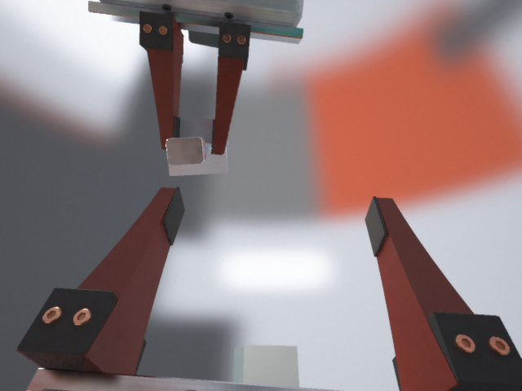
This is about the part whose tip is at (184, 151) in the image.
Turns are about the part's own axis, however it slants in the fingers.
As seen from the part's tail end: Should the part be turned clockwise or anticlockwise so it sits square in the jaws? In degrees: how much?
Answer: 8 deg anticlockwise
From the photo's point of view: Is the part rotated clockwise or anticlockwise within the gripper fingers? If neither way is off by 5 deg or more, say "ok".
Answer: Anticlockwise
